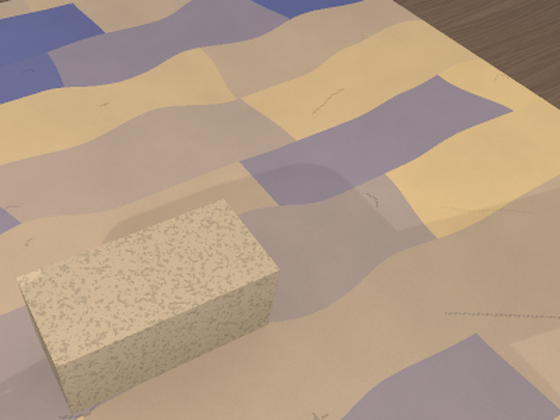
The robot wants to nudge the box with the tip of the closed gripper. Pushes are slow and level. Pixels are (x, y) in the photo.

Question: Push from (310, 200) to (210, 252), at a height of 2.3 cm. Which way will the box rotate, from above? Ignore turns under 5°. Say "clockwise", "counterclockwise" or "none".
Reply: none
